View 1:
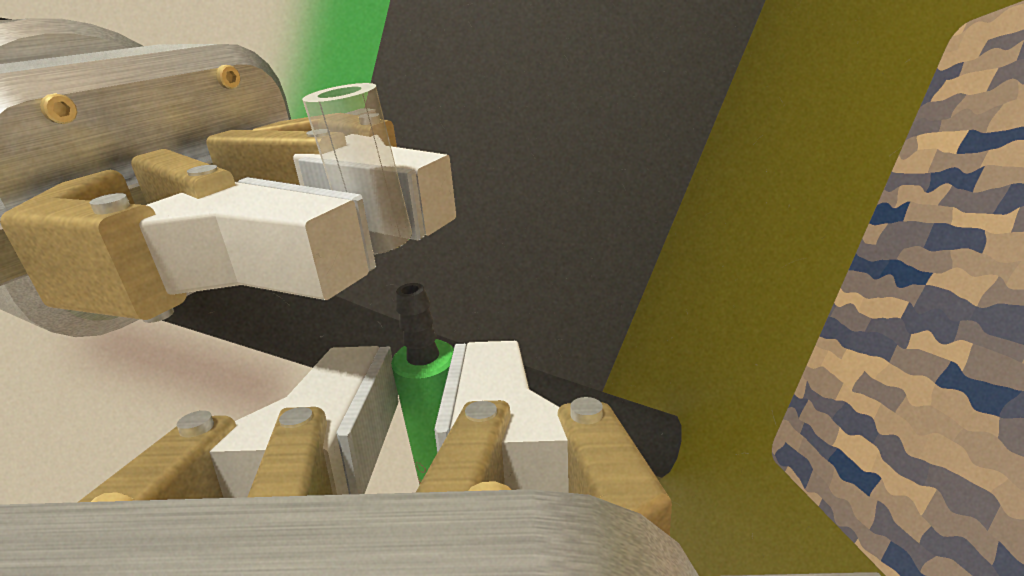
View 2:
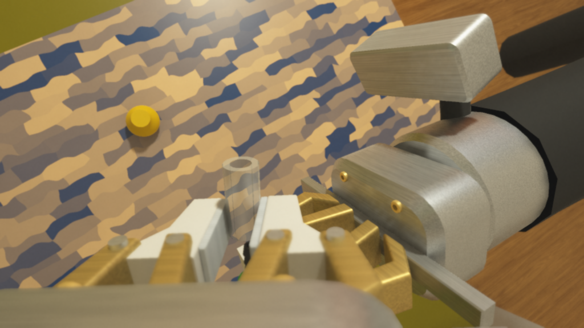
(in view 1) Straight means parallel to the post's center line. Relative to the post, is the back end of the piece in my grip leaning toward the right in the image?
No
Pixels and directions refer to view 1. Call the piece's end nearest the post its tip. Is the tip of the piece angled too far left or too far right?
Too far right
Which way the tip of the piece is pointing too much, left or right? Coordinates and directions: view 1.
It points too much to the right.
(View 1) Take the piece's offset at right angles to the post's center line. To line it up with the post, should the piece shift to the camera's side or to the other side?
the camera's side
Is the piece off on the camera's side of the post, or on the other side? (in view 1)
the other side
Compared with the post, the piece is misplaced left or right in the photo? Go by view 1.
Left
